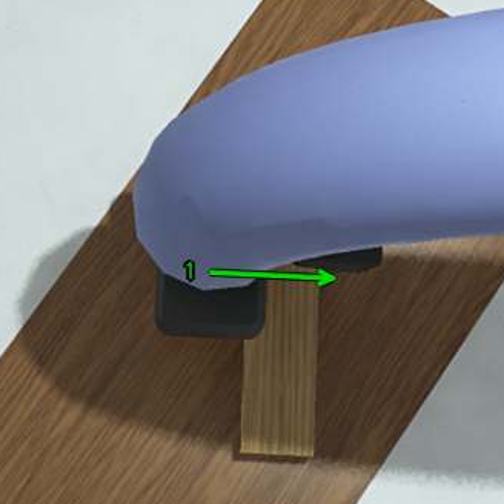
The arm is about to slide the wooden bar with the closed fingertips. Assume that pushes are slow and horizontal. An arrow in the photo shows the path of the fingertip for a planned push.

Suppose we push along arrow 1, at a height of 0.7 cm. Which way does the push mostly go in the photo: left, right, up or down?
right

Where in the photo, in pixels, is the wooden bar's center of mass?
[279, 347]

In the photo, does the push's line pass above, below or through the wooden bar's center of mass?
Above it

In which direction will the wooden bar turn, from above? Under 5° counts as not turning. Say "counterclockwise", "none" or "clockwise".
clockwise
